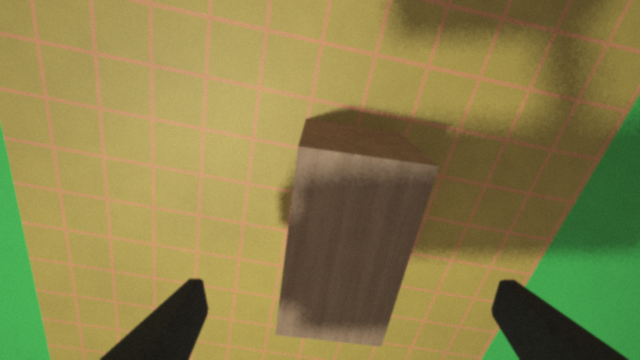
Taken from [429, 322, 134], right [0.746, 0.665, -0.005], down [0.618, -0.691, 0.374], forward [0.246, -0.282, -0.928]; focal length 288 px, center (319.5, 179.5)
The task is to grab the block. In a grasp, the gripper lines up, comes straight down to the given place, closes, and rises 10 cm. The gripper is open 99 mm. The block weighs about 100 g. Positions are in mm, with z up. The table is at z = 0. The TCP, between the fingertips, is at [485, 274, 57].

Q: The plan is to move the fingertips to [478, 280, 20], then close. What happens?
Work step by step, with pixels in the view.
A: Open fingertips: [231, 217] and [451, 217]
Their height above the table: 20 mm
Way in: clear.
The fingers overlap it by 28 mm from their tips.
Width at the pads: 47 mm
Once gripped, the pads press on it about 10° from head-on.
Weight: about 100 g
Center of mass: [341, 226], 3 mm horizontally from the middle of where it's gripped
The pads can hold that.
Answer: It's held firmly, and lifts cleanly.

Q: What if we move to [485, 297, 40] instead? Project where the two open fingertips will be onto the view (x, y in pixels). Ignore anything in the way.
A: [257, 225] and [522, 225]

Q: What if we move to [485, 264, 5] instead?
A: [232, 231] and [422, 232]

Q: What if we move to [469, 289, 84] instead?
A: [140, 308] and [577, 309]

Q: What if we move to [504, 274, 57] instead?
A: [249, 321] and [526, 322]

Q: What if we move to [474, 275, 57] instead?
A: [179, 273] and [478, 274]

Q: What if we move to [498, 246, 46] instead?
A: [206, 329] and [443, 330]

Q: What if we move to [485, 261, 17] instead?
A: [221, 249] and [427, 249]
